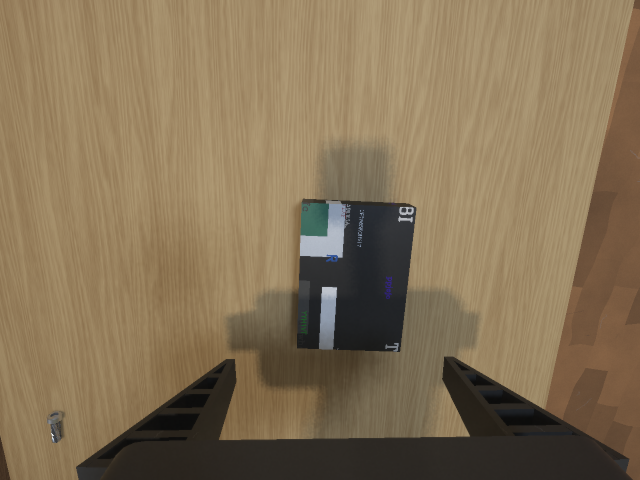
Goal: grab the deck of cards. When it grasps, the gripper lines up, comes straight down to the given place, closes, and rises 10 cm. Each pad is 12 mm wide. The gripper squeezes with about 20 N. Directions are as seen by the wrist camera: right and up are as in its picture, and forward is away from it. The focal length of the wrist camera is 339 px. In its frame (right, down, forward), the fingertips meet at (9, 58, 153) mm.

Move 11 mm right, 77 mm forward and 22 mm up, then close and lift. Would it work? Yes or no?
Yes

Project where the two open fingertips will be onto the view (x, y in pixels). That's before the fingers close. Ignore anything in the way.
(279, 294) and (417, 293)

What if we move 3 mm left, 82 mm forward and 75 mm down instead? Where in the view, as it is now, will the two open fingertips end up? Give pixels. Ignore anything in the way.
(261, 432) and (396, 430)

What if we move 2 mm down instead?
(235, 374) and (443, 372)
